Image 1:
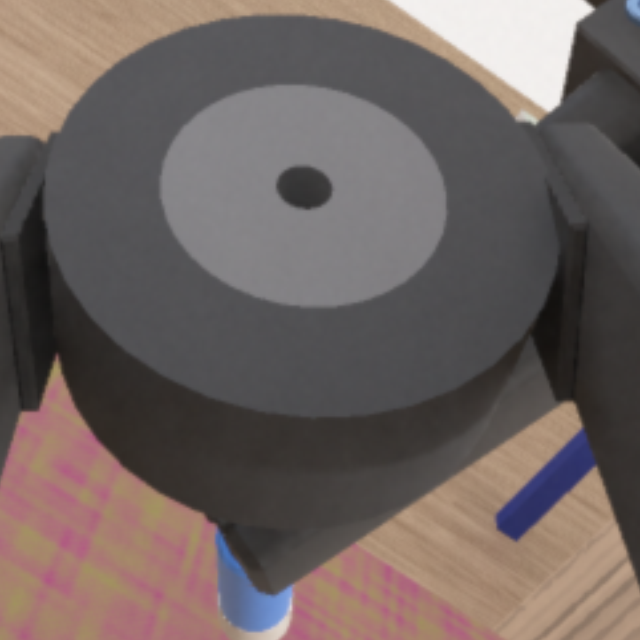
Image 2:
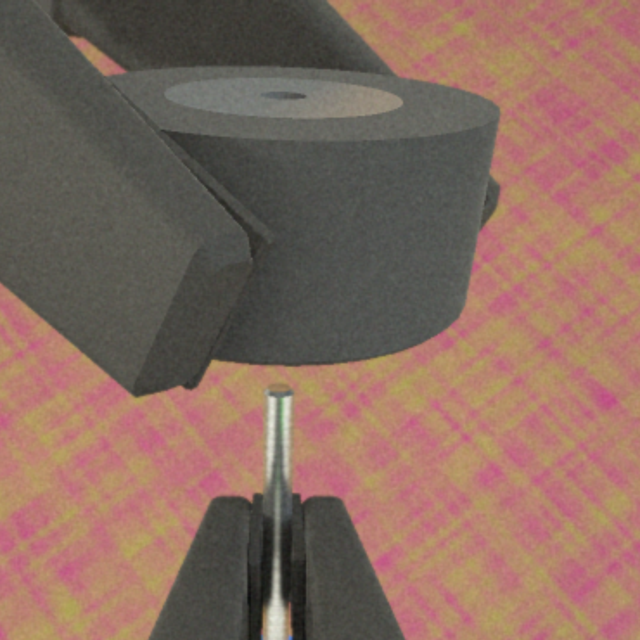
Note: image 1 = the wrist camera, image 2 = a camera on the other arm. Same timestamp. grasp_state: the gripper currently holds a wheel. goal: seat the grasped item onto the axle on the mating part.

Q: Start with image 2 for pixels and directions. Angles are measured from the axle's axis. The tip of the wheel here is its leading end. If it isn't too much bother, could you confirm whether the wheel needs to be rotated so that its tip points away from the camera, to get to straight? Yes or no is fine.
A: No
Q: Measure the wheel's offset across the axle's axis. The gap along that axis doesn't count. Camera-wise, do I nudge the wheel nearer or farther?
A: farther
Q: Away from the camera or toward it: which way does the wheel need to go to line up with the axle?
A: away
